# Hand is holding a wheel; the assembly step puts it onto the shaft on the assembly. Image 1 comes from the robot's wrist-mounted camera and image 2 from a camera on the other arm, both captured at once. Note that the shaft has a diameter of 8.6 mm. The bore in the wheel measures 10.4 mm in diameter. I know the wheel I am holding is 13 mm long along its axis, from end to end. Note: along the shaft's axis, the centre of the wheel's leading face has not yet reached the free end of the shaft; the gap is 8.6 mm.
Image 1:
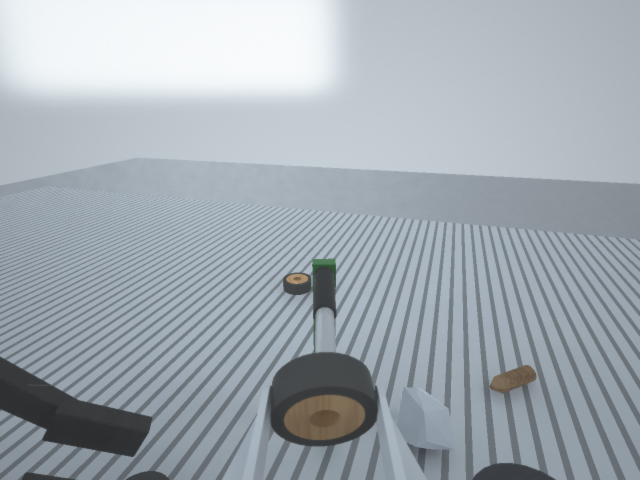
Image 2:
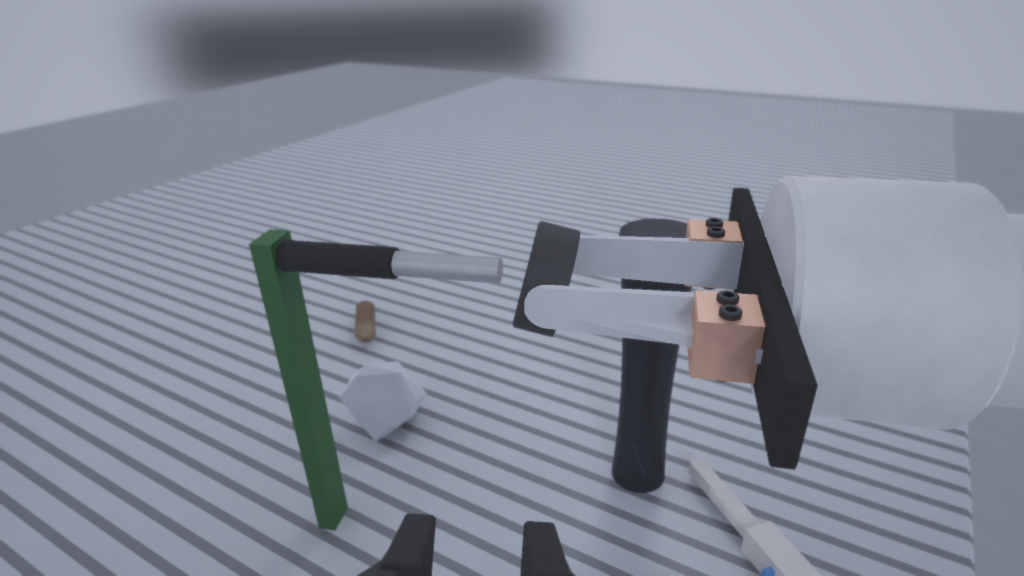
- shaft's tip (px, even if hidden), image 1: (325, 367)

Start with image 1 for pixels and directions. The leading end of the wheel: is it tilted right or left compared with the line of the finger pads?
left
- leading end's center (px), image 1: (321, 382)
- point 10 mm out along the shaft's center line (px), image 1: (326, 386)

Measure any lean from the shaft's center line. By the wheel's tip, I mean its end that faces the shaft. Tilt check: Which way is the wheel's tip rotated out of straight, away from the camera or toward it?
The tip is rotated 14° toward the camera.
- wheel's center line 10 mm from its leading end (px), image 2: (555, 281)
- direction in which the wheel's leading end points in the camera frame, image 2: [-0.97, -0.25, 0.01]
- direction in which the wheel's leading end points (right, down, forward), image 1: [-0.07, -0.57, 0.82]
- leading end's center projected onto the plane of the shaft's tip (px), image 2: (499, 271)
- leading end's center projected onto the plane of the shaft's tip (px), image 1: (321, 366)

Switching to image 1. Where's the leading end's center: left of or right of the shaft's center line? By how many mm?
1.5 mm left
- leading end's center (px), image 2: (525, 273)
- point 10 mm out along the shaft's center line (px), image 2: (530, 272)
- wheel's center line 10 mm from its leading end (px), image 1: (324, 409)
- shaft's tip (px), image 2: (500, 270)
